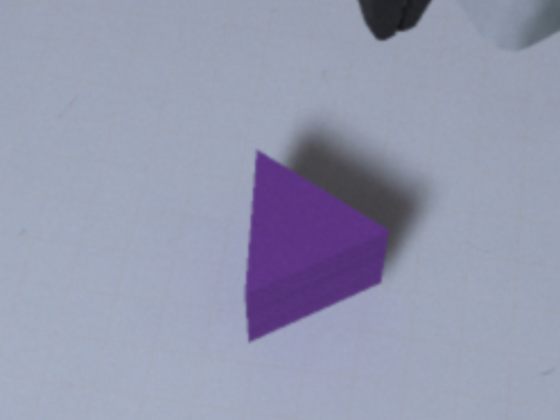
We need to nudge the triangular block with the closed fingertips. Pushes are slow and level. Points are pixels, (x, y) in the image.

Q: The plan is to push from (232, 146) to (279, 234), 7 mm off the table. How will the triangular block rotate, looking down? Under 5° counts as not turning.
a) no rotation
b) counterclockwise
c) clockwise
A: a
